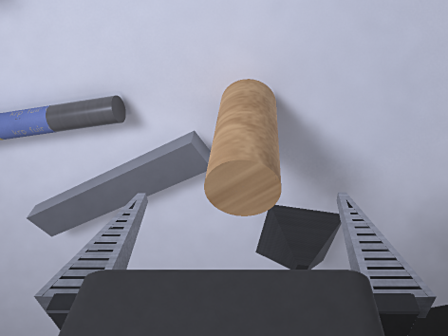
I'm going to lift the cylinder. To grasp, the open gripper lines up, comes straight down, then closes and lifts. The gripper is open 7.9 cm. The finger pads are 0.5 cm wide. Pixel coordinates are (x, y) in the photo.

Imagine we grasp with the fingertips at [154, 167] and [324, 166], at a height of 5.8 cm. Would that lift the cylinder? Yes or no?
Yes
